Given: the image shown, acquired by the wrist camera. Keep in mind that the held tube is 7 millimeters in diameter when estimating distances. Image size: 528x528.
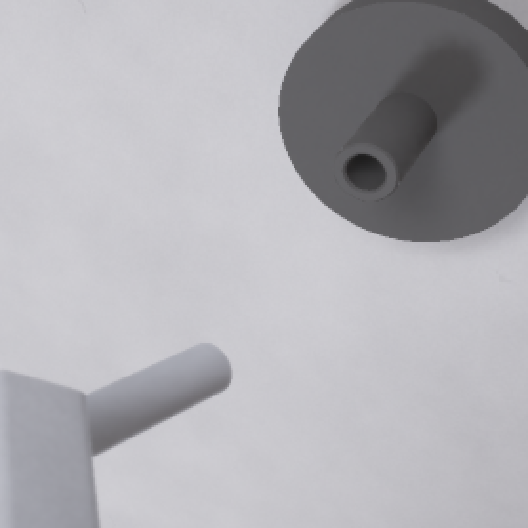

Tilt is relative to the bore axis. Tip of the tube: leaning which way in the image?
Right

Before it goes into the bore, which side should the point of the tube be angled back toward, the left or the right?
It should be angled back toward the left.

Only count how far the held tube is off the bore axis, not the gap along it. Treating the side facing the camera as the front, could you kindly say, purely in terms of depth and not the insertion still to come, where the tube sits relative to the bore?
In front of it

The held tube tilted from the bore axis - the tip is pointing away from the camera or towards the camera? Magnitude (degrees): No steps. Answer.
8.8 deg away

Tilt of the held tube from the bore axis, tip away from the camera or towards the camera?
Away
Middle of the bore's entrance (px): [364, 173]
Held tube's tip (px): [210, 367]
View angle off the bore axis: 35.2 deg
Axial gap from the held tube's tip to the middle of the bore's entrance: 75.0 mm
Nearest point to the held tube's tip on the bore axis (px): [172, 423]
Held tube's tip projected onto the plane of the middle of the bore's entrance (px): [404, 116]
